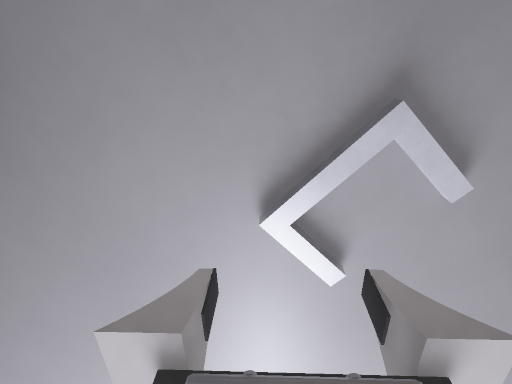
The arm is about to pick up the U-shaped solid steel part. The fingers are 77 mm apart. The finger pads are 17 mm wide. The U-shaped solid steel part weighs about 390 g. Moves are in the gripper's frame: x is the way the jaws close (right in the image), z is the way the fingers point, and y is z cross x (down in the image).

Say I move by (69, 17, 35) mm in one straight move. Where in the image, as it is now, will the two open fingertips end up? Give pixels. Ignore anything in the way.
(331, 263) and (451, 264)

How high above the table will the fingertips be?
40 mm

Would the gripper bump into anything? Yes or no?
No

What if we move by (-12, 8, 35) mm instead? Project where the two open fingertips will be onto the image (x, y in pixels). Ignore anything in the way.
(209, 252) and (326, 252)

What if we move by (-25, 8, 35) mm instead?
(189, 252) and (306, 253)

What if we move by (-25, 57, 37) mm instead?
(199, 305) and (303, 306)

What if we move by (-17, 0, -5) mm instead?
(184, 286) and (333, 288)

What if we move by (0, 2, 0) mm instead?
(218, 283) and (362, 285)

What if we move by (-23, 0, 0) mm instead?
(175, 279) and (318, 281)

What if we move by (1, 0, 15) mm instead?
(223, 262) and (357, 263)

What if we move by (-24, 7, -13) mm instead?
(168, 308) and (320, 311)
